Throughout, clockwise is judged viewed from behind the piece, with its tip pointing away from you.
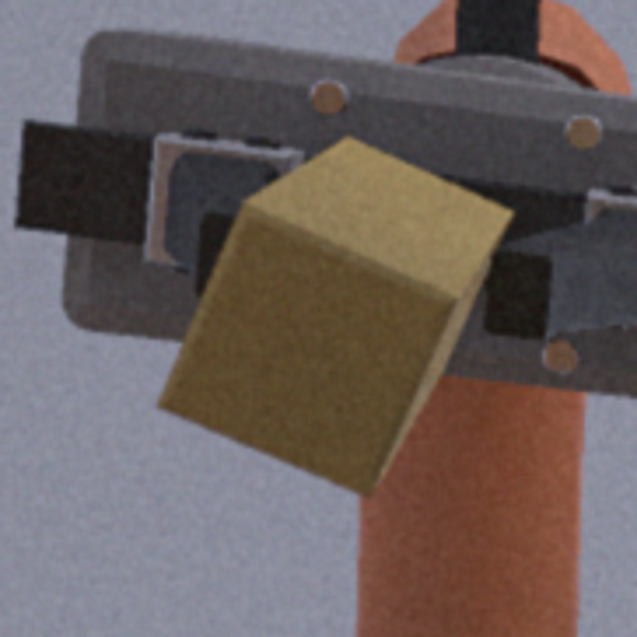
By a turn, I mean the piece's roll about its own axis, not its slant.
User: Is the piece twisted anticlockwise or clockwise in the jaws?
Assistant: Anticlockwise
